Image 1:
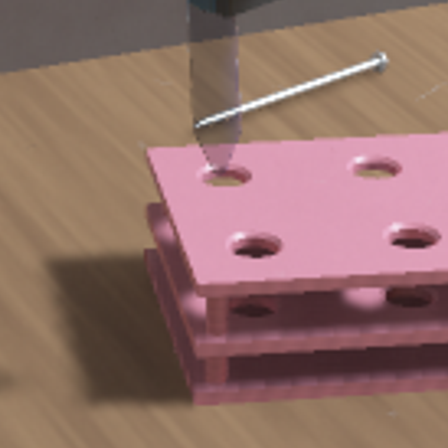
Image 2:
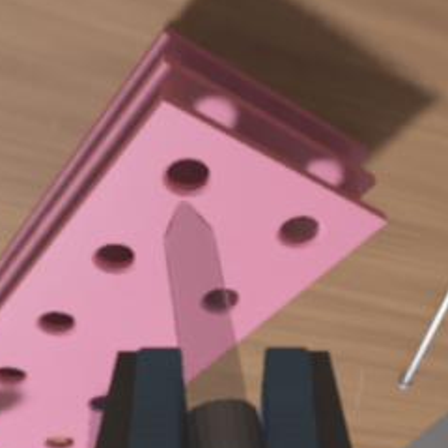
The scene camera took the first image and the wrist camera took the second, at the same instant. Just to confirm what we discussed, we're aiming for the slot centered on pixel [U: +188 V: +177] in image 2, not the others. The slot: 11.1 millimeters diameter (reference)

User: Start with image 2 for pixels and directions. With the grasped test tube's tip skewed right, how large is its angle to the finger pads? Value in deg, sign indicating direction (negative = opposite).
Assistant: -9
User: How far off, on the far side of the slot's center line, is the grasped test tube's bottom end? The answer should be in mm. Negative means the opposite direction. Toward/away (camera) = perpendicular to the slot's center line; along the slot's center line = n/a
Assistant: -13.2
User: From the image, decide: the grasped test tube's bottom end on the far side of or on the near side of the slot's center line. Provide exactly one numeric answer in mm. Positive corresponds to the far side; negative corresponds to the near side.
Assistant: -13.2
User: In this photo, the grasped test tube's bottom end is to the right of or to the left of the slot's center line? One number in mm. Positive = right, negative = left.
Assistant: -1.3
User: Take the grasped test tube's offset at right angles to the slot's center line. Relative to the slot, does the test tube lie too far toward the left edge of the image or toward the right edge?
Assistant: It lies too far toward the left edge.
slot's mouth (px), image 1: (254, 244)
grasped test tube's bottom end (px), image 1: (219, 172)
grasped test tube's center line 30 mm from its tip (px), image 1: (212, 42)
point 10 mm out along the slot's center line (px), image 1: (255, 204)
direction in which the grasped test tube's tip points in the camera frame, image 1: [0.06, 0.97, 0.25]
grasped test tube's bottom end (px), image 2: (183, 204)
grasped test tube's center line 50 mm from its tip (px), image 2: (219, 416)
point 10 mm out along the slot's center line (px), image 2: (189, 206)
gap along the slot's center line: 22.5 mm
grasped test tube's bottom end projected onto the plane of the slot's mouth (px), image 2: (182, 135)
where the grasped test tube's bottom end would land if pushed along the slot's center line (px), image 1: (216, 264)
